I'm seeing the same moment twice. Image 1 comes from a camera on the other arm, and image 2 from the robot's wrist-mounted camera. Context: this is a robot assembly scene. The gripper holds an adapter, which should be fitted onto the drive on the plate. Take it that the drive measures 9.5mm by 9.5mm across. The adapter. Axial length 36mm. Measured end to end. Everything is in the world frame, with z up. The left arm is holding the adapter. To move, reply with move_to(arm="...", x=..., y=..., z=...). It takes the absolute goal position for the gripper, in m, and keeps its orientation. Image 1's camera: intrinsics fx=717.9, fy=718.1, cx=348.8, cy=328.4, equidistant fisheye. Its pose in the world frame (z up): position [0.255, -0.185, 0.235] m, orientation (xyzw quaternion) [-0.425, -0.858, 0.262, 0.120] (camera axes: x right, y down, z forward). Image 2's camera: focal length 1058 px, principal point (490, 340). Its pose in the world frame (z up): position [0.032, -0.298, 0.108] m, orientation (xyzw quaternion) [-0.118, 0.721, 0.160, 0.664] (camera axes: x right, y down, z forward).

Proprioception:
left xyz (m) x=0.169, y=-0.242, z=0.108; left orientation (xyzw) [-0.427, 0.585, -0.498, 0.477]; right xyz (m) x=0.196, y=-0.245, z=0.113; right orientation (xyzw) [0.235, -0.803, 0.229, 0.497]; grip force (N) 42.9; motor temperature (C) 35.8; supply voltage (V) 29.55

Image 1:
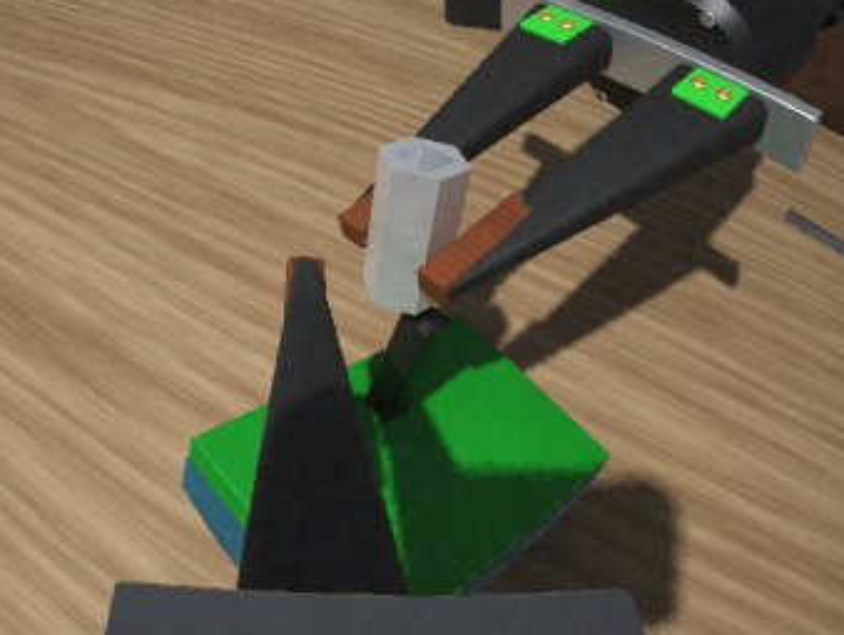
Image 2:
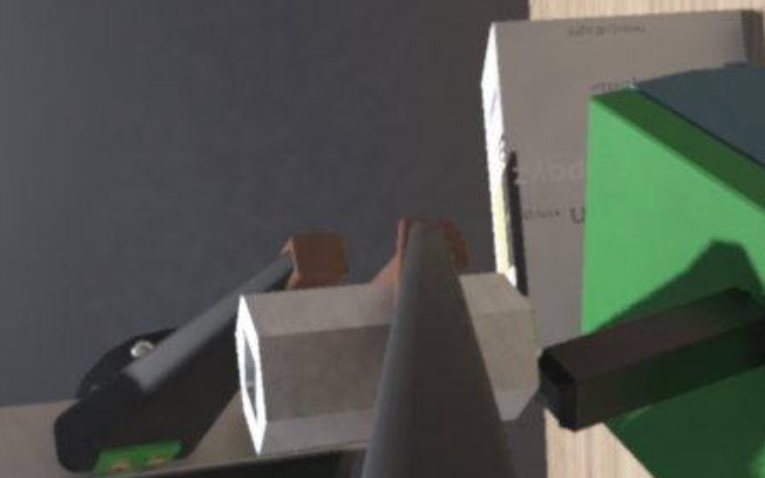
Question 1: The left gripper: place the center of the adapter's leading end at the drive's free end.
move_to(arm="left", x=0.168, y=-0.235, z=0.103)

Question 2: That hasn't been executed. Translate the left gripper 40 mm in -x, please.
move_to(arm="left", x=0.129, y=-0.242, z=0.108)
